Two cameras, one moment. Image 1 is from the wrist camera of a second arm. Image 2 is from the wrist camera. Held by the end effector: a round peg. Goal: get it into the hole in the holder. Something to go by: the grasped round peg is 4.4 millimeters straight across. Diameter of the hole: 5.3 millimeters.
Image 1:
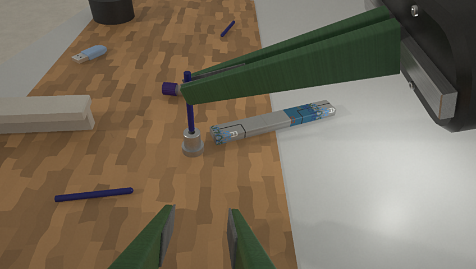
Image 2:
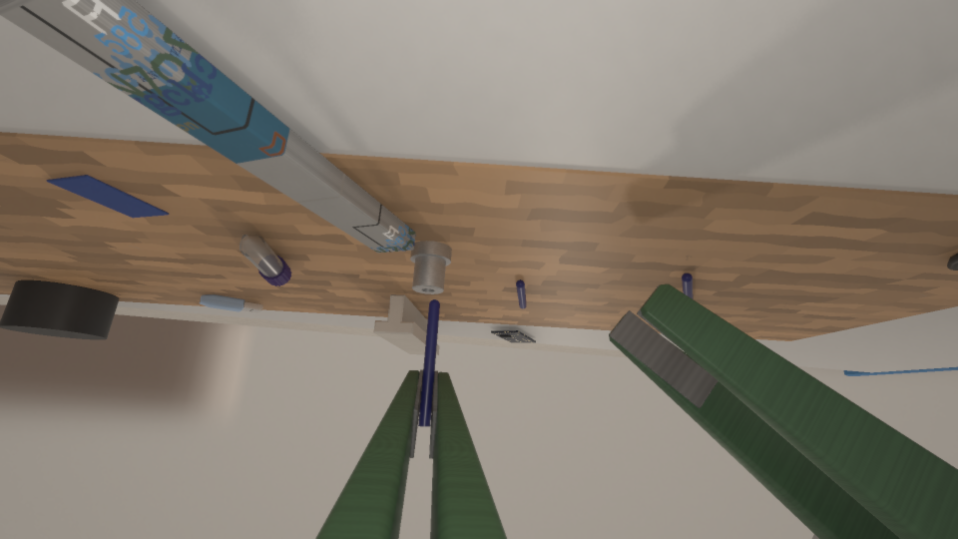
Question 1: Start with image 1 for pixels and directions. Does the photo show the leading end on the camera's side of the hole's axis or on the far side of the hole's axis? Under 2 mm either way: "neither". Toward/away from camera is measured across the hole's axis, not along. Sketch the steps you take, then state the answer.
Image 1: leading end at x=191, y=131, hole at x=191, y=132
Image 2: leading end at x=435, y=299, hole at x=427, y=290
Let g be the gap along the axis, d the offset away from image 1's camera, and s the offset to the right in image 1
s ≈ 0.1 mm
In image 1 it looks 0.7 mm out along the axis: 0.76 g + 0.65 d = 0.7
In image 2 it looks 3.1 mm across the axis (right is positive): -0.97 d - 0.24 s = 3.1
Solving: g = 3.7 mm, d = -3.2 mm
So: Camera's side
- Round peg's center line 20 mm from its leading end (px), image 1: x=189, y=108
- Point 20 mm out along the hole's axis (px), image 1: x=189, y=110
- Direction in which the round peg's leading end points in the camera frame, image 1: [-0.04, 0.75, 0.66]
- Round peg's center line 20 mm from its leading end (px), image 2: x=430, y=349
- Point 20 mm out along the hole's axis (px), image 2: x=423, y=339
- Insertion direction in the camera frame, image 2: [0.05, -0.95, 0.31]
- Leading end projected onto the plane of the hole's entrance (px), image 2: x=435, y=290
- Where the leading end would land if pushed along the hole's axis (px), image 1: x=192, y=135
